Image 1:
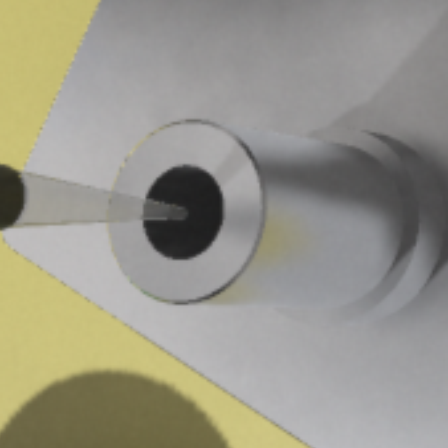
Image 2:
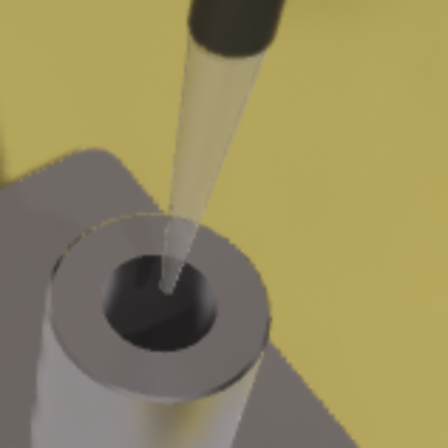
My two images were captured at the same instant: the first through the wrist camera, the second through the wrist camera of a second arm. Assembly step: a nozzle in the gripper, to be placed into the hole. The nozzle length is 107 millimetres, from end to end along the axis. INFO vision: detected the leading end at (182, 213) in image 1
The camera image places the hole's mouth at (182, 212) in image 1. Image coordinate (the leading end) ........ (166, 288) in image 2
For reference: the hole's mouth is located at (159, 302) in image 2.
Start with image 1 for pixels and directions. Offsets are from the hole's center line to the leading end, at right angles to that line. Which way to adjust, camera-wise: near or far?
Far.

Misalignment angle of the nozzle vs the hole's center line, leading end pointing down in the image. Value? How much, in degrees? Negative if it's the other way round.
0

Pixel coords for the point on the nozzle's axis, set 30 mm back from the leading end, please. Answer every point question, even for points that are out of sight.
(25, 199)

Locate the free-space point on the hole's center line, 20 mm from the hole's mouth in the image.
(82, 202)

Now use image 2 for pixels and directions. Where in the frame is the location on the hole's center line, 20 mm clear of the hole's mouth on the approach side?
(190, 166)

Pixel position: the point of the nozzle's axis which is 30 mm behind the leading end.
(221, 66)

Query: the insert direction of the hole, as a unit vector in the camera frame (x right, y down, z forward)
[0.00, 0.56, 0.83]

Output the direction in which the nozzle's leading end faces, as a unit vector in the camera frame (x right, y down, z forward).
[-0.01, 0.55, 0.83]

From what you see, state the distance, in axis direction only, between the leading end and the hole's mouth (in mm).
1.4 mm

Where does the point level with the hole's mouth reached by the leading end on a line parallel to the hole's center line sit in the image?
(164, 296)

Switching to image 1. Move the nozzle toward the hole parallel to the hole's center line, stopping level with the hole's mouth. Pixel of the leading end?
(188, 213)
